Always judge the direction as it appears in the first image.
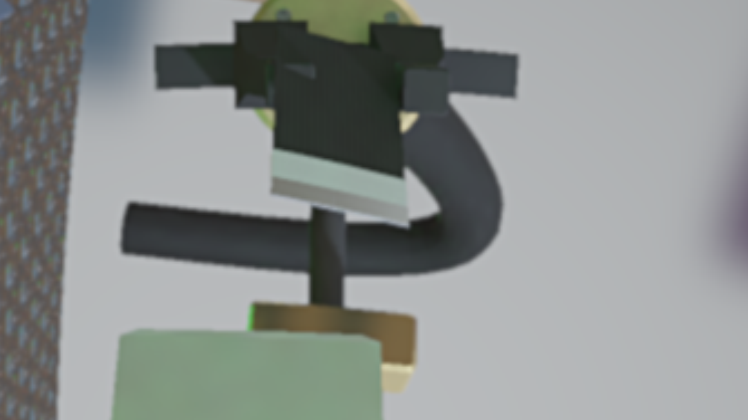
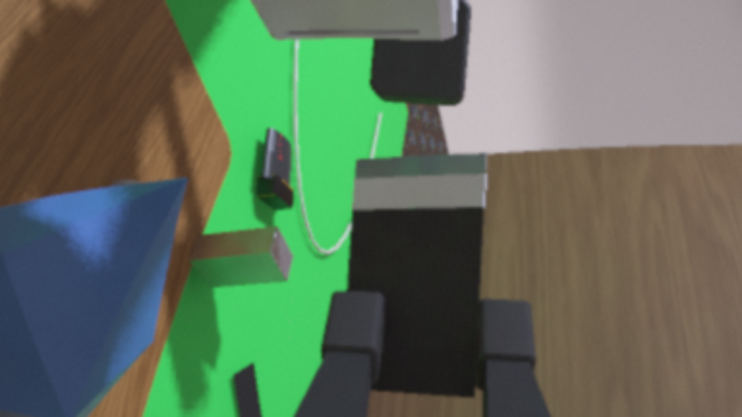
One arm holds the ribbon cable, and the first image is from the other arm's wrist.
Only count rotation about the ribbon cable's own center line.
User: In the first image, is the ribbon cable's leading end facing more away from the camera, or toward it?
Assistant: toward
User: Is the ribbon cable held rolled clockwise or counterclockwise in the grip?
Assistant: clockwise
